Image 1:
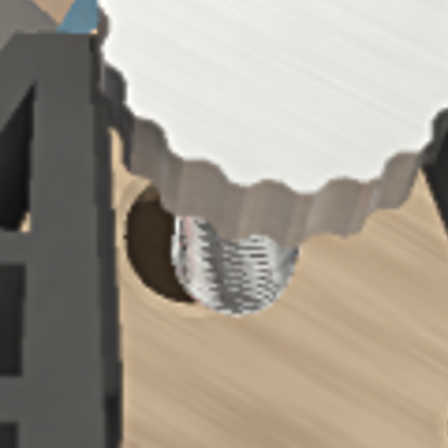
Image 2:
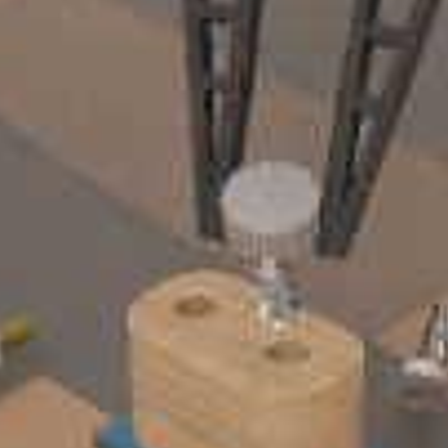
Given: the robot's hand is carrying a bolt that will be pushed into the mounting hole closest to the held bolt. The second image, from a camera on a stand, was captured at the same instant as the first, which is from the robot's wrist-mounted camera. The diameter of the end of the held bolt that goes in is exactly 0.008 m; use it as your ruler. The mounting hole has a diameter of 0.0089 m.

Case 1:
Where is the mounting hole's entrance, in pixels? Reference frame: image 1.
[189, 236]

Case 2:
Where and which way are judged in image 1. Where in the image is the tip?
[232, 259]

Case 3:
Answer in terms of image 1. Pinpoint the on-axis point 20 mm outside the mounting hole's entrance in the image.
[222, 205]

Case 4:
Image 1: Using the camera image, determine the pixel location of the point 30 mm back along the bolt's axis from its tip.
[278, 42]

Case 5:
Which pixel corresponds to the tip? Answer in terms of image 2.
[278, 311]

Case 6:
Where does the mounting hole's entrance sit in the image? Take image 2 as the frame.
[286, 348]

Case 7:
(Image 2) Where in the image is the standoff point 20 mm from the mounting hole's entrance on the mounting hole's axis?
[286, 261]

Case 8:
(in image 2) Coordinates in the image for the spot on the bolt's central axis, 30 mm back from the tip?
[271, 207]

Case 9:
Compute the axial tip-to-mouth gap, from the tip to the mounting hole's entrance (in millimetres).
7 mm

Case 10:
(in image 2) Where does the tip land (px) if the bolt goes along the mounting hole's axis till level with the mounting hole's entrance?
[278, 341]

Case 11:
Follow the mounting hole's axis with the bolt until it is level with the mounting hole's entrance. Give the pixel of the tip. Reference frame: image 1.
[220, 267]

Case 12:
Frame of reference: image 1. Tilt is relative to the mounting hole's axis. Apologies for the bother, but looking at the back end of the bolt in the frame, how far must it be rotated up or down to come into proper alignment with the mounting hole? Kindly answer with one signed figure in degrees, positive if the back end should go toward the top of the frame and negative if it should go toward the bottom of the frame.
-17°

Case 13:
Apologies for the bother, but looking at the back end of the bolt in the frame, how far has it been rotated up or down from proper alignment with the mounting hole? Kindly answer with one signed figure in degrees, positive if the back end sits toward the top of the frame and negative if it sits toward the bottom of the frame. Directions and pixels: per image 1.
+17°

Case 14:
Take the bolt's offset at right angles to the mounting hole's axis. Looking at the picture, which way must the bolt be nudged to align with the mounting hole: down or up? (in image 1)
Up

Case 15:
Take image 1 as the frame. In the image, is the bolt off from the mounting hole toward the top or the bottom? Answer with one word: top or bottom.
bottom

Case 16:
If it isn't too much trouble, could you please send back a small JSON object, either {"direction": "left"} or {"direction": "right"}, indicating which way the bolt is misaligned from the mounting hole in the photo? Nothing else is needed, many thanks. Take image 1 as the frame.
{"direction": "right"}

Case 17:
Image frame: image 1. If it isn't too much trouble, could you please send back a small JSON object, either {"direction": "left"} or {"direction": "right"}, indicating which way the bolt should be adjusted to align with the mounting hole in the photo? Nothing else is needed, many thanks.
{"direction": "left"}

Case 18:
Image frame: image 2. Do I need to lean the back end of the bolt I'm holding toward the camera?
No.
